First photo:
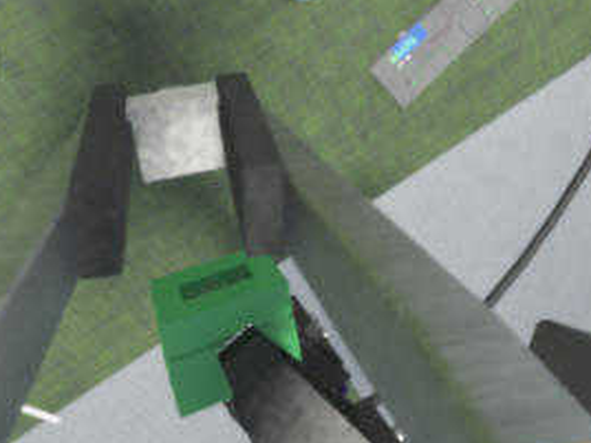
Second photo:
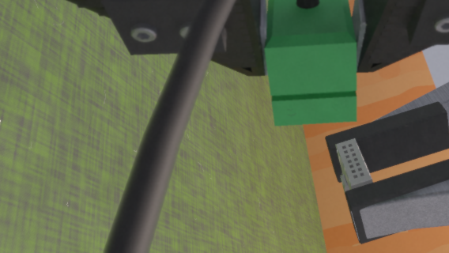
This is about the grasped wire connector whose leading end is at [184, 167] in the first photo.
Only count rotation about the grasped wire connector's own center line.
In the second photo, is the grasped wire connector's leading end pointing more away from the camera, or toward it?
toward
